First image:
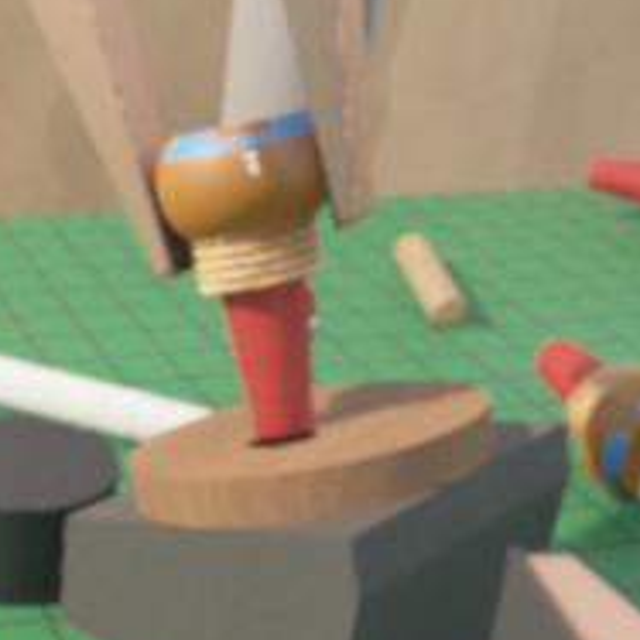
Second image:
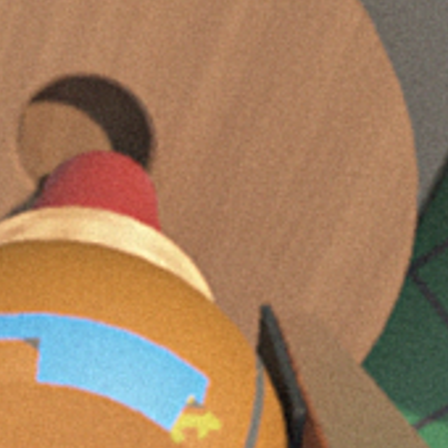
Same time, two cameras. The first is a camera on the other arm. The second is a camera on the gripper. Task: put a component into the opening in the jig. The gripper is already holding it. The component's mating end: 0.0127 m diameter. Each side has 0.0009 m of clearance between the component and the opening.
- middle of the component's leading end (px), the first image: [285, 429]
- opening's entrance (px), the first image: [283, 437]
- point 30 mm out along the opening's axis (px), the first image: [260, 289]
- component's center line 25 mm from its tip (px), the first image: [266, 309]
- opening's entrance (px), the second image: [82, 145]
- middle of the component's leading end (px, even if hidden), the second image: [99, 204]
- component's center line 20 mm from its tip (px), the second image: [85, 284]
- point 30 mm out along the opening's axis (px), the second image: [54, 264]
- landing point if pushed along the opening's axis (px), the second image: [99, 203]
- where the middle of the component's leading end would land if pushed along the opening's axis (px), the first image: [285, 429]
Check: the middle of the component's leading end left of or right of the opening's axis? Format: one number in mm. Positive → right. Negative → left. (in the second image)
+3.1
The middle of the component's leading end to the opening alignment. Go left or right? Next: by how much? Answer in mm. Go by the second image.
3.1 mm left
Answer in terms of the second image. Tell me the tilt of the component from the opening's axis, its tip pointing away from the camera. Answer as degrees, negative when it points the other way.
0
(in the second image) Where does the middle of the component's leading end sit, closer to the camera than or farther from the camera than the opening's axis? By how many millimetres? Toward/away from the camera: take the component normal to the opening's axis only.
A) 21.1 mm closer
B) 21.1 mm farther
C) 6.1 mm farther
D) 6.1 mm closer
C
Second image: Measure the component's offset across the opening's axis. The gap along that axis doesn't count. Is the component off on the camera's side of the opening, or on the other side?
the other side
